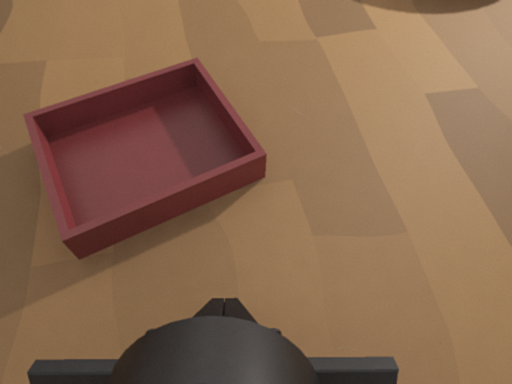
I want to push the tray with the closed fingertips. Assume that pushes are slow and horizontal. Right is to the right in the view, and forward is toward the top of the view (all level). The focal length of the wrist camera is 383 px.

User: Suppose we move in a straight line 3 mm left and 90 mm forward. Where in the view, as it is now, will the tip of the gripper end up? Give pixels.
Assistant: (226, 138)

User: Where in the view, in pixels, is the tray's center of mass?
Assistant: (147, 150)

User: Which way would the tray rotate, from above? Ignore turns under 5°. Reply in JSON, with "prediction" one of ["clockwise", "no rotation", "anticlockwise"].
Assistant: {"prediction": "anticlockwise"}
